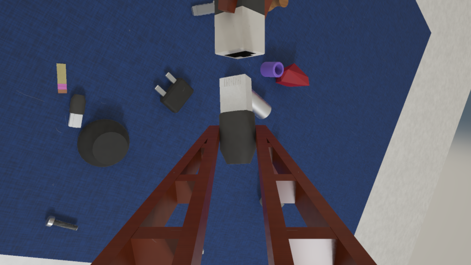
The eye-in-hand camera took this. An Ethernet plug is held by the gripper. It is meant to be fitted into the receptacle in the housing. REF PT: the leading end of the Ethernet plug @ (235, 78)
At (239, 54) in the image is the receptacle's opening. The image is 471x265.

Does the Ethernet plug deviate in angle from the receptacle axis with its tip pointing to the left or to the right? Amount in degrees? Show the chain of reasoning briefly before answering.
Tip at (235, 78)
30 mm back along its center line: (238, 149)
If it were straight, that would be at (235, 149)
The difference has a component of 2.2 px to the right
At about 2.4 px/mm, that's 2.2 / 2.4 = 0.9 mm
Its rear end leans asin(0.9 / 30) = 2° that way, so its tip points to the left
Answer: left, 2°

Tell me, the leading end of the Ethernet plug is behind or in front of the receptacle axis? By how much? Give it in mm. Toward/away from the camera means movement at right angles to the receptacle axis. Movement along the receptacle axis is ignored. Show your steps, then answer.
Tip at (235, 78), receptacle at (239, 54)
Gap along the axis ≈ 9.8 mm
Pushed straight in, it lands at (235, 54)
Its miss has a component of 0.1 px toward the viewer
Scale that way ≈ 0.51 px/mm
Offset = 0.1 / 0.51 = 0.2 mm
Answer: in front, 0.2 mm

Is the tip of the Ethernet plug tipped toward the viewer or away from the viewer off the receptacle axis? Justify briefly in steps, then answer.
If it were straight, the Ethernet plug would be seen about 82° from end-on
It's seen about 73° from end-on
Its rear end leans 82 - 73 = 9° toward the viewer, so its tip points away from the viewer
Answer: away

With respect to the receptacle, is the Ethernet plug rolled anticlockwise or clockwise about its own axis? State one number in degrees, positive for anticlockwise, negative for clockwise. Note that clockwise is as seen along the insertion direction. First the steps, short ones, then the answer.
Across its tip, its midline runs from (223, 80) to (248, 75)
Matched to the receptacle, that would run from (225, 81) to (246, 74)
So it's rolled about 18° clockwise
Answer: -18

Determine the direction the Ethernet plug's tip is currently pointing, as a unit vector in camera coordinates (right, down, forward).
[-0.04, -0.99, 0.12]

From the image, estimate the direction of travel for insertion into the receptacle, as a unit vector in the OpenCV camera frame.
[-0.01, -1.00, -0.05]
